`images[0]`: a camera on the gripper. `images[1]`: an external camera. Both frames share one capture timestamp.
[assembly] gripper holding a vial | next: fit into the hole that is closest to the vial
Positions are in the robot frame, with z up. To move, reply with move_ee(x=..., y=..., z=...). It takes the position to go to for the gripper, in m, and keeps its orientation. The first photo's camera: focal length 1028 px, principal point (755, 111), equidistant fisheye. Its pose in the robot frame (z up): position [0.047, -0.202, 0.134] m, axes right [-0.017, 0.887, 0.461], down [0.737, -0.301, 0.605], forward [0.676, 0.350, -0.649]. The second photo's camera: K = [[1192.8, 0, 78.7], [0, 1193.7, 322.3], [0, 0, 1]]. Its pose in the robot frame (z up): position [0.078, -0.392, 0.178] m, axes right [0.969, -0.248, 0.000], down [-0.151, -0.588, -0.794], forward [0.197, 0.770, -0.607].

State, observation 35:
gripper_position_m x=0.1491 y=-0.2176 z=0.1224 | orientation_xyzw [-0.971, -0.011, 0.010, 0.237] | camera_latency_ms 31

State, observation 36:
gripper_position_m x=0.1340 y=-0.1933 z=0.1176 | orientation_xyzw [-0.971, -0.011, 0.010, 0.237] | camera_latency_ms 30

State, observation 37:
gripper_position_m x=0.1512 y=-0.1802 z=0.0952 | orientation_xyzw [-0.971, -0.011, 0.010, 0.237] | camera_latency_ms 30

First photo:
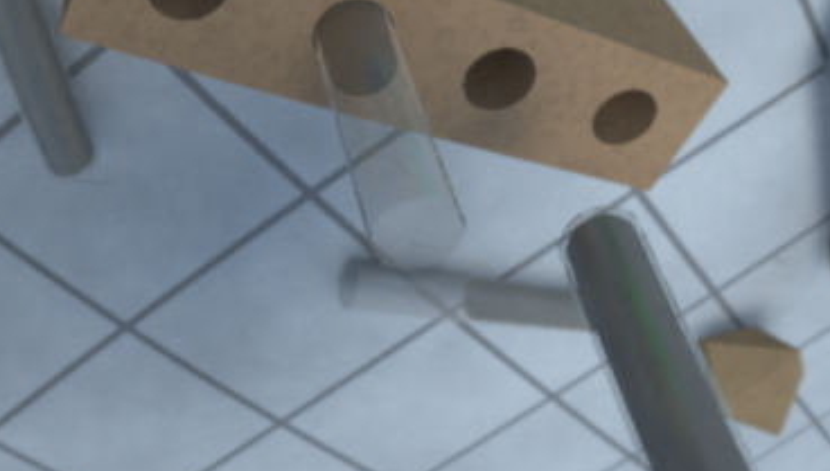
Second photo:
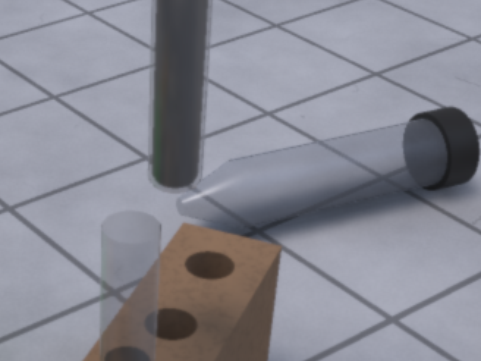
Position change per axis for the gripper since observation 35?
x=0.0021 y=0.0374 z=-0.0272
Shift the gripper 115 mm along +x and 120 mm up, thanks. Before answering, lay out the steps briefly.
Now at x=0.1512 y=-0.1802 z=0.0952
Move by x=0.1150 y=0.0000 z=0.1200
x: 0.1512 + 0.1150 = 0.2662
y: -0.1802 + 0.0000 = -0.1802
z: 0.0952 + 0.1200 = 0.2152
Final answer: move_ee(x=0.2662, y=-0.1802, z=0.2152)
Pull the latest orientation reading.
[-0.971, -0.011, 0.010, 0.237]
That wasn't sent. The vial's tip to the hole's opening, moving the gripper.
move_ee(x=0.1513, y=-0.1828, z=0.0572)
